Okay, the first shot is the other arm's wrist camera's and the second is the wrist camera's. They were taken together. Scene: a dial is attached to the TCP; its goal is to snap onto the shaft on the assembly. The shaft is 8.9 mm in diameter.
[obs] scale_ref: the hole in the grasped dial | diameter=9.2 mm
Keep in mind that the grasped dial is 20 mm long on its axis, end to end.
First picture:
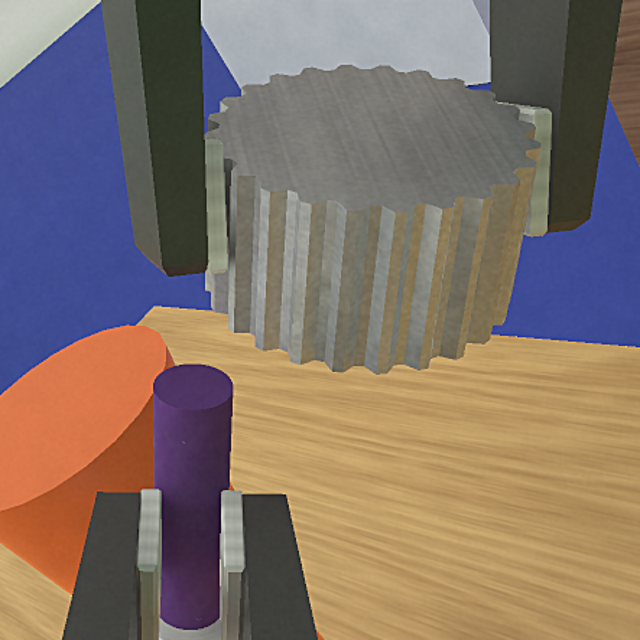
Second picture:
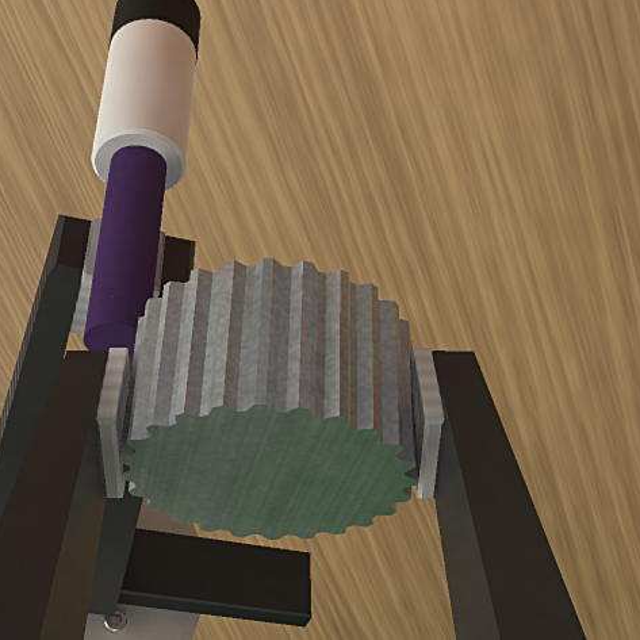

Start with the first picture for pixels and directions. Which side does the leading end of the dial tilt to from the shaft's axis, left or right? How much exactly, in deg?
1 degree right

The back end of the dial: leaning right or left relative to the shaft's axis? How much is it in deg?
1 degree left

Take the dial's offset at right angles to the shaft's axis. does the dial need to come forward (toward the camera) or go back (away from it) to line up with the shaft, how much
forward, 15.5 mm

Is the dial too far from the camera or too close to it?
Too far from the camera, by 15.5 mm.
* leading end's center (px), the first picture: (355, 283)
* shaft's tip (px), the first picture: (193, 386)
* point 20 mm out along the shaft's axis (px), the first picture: (195, 225)
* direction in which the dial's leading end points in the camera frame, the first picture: [0.02, 0.78, 0.62]
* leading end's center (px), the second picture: (274, 341)
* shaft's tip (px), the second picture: (115, 342)
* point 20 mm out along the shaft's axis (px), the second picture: (99, 470)
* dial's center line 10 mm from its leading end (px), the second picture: (271, 409)
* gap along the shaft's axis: 5.4 mm
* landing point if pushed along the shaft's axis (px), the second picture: (274, 308)
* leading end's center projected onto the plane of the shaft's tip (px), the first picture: (351, 321)
